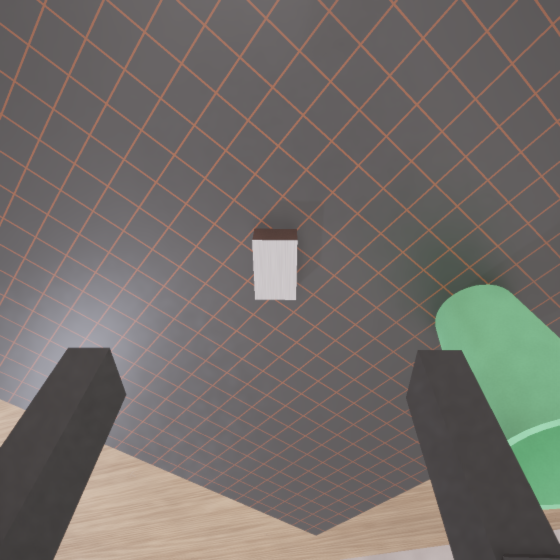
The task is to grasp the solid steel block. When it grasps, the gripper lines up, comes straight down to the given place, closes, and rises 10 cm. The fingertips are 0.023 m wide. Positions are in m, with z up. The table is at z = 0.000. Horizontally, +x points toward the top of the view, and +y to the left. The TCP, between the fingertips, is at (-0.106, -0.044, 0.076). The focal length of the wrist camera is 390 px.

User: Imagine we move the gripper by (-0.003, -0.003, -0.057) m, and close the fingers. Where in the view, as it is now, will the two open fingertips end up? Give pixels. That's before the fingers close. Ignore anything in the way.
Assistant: (171, 284) and (384, 285)

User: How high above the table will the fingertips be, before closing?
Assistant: 0.018 m

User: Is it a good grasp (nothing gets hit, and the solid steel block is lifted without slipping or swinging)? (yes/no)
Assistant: no

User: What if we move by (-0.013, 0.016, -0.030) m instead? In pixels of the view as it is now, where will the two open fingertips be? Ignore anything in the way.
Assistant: (115, 338) and (349, 339)

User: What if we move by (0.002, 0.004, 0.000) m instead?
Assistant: (105, 366) and (398, 369)
